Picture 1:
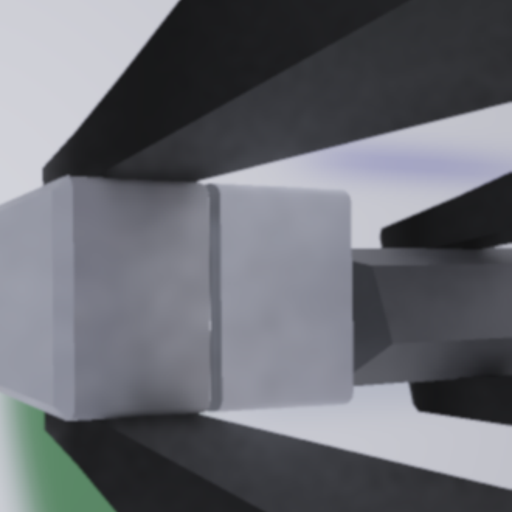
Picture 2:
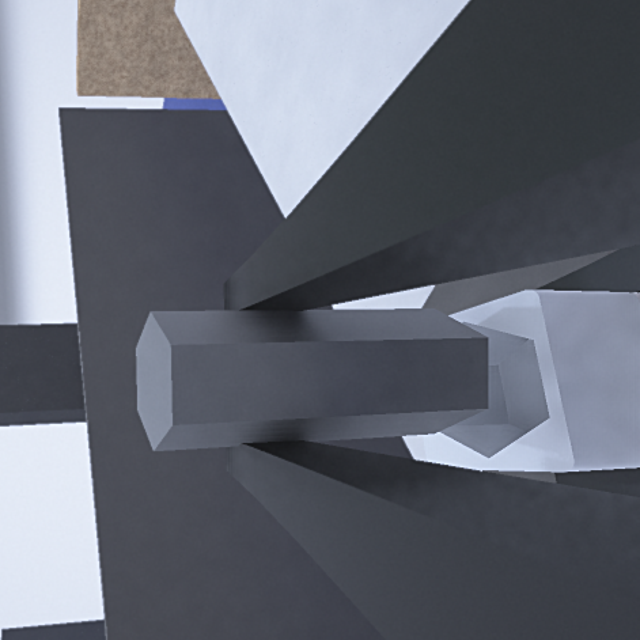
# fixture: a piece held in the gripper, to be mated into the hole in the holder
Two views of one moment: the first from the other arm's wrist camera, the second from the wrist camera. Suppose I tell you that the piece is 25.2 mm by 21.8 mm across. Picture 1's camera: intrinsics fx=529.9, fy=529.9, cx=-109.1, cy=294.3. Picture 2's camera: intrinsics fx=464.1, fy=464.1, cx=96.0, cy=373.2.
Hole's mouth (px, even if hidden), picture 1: [264, 297]
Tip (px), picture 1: [315, 316]
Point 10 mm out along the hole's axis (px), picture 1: [311, 297]
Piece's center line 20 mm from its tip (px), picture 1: [402, 313]
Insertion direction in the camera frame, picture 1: [-0.98, 0.00, -0.20]
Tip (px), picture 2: [434, 371]
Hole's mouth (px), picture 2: [475, 388]
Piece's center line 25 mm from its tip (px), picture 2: [320, 375]
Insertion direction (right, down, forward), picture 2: [0.99, -0.01, 0.17]
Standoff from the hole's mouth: 10.0 mm
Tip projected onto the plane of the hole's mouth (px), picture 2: [476, 371]
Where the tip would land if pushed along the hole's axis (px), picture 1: [268, 317]

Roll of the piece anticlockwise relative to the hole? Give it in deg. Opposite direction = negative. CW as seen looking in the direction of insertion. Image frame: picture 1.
-12

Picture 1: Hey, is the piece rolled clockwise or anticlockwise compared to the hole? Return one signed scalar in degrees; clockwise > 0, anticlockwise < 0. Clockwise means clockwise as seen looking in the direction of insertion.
12

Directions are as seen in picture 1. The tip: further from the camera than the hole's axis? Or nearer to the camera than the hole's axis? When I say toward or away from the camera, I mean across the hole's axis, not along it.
Nearer

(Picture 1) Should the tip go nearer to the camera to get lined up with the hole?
No

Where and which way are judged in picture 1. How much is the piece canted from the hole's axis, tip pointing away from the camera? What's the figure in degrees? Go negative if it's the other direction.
-1

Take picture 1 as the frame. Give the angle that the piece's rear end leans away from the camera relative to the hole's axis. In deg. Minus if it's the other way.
1

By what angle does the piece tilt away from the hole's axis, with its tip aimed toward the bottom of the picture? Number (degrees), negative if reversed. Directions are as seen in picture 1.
1

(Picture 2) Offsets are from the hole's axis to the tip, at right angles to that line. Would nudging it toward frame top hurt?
Yes
